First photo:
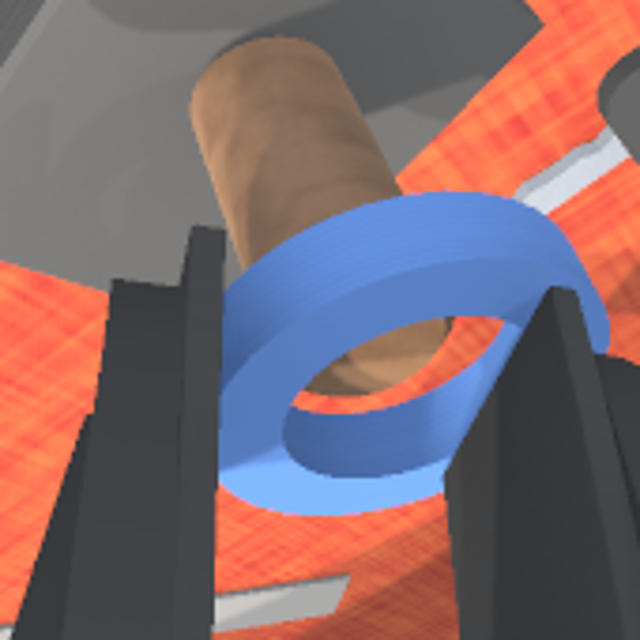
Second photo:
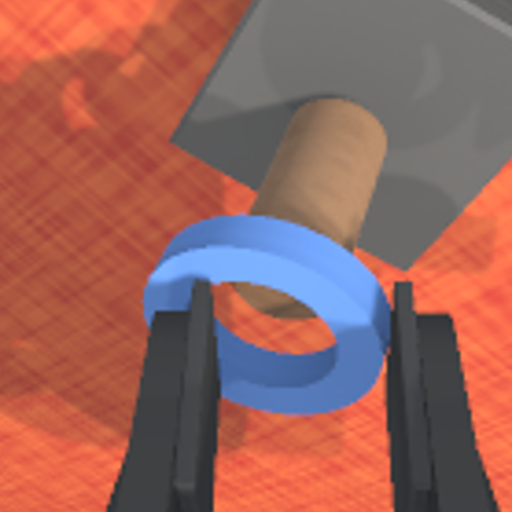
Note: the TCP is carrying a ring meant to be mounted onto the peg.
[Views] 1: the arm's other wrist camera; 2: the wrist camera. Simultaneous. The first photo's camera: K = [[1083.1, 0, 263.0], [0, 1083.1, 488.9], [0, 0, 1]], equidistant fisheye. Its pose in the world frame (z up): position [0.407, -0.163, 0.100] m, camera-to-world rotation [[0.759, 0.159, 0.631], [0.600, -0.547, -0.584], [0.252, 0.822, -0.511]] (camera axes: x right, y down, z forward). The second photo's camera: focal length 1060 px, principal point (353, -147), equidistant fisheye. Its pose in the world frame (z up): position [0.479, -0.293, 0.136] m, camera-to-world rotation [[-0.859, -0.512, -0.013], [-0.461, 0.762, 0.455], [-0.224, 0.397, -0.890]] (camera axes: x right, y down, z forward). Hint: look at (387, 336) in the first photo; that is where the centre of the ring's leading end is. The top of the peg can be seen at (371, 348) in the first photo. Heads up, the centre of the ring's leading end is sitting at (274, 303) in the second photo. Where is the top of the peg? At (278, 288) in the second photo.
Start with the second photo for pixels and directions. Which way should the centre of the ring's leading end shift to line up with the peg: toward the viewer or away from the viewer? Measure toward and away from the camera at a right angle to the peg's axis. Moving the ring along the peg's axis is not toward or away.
Toward
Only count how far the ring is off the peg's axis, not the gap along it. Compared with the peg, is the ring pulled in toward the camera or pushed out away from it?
Pushed out
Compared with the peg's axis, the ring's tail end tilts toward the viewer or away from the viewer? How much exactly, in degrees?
2° toward
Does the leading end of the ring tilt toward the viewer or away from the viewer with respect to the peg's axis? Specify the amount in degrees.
2° away
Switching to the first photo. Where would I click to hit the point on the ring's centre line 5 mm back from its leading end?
(410, 394)
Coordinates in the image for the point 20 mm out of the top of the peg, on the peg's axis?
(469, 593)
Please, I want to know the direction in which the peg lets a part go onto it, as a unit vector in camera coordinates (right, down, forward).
[-0.25, -0.82, 0.51]
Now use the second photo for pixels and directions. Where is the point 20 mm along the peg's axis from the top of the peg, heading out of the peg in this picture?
(225, 419)
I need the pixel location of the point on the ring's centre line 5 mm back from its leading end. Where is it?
(261, 332)
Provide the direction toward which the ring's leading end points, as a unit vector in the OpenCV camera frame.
[0.22, -0.36, 0.90]
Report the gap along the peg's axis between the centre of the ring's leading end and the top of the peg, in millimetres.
0.7
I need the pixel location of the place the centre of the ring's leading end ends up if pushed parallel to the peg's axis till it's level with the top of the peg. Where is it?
(275, 299)
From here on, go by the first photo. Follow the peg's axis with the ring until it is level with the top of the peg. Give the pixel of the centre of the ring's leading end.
(384, 329)
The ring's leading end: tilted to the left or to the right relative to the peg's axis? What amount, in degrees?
1° right
